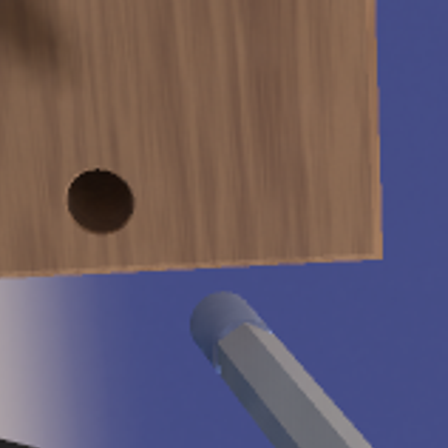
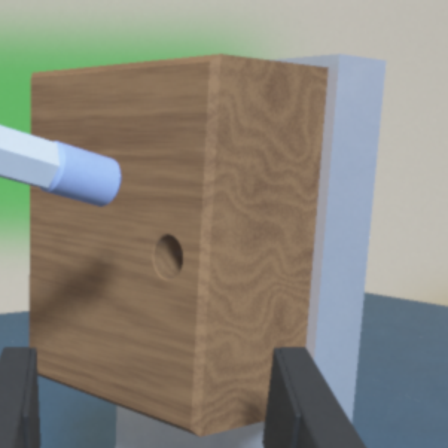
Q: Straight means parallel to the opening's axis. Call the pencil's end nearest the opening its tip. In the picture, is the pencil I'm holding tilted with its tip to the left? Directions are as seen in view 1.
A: Yes
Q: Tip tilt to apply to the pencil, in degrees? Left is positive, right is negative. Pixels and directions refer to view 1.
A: -12.7°
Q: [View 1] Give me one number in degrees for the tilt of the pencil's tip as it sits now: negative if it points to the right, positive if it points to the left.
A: +12.7°
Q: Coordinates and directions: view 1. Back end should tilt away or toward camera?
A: away
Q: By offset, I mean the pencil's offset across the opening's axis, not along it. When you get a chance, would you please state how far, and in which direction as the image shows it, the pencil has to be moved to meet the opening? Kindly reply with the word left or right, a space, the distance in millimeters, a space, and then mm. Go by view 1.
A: left 16.4 mm
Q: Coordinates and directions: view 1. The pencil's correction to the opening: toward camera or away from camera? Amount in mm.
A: Toward camera, 8.3 mm.
